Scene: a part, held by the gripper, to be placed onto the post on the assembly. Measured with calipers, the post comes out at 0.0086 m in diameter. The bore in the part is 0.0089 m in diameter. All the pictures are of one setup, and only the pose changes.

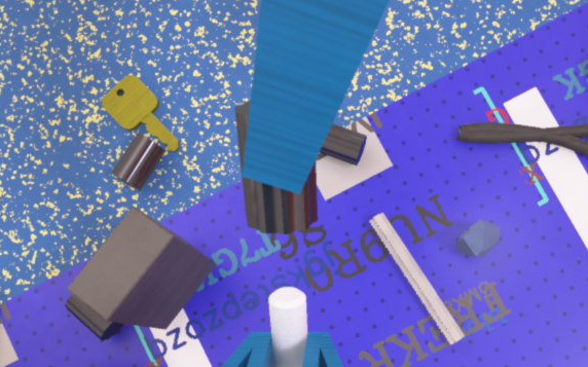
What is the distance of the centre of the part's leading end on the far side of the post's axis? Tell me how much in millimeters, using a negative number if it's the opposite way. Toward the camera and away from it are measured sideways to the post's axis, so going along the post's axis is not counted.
0
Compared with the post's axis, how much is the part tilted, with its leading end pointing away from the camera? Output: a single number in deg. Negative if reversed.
0
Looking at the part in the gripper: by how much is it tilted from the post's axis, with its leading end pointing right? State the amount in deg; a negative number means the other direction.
0
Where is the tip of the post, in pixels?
[287, 294]
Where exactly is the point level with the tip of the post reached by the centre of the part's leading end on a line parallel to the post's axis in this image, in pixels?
[287, 294]
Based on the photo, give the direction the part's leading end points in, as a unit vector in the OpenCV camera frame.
[0.00, 0.85, 0.53]

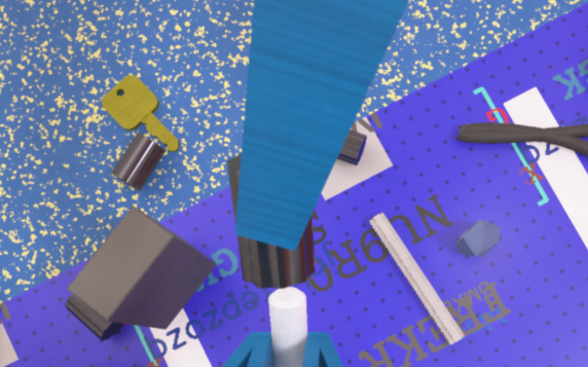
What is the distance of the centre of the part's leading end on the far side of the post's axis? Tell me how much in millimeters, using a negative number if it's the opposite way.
-9
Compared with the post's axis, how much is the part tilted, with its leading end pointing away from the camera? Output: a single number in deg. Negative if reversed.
-1
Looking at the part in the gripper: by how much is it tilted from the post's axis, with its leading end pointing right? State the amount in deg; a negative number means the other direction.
1
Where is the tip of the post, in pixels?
[287, 294]
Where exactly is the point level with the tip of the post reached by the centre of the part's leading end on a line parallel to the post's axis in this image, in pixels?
[281, 317]
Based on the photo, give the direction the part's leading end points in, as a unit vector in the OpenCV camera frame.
[0.02, 0.86, 0.52]

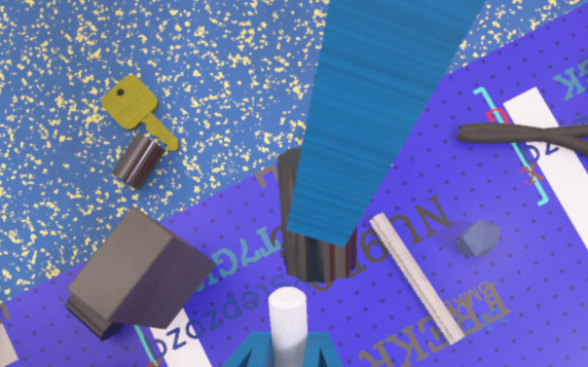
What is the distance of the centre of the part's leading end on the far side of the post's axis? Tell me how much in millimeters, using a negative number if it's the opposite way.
-8
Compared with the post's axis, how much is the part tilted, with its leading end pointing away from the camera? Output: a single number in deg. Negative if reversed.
0
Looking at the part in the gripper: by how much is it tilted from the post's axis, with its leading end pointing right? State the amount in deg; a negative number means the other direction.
0
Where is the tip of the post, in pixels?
[287, 294]
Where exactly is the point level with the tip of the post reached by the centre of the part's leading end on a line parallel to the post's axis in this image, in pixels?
[321, 310]
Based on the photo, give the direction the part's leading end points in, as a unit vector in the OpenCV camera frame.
[0.00, 0.85, 0.53]
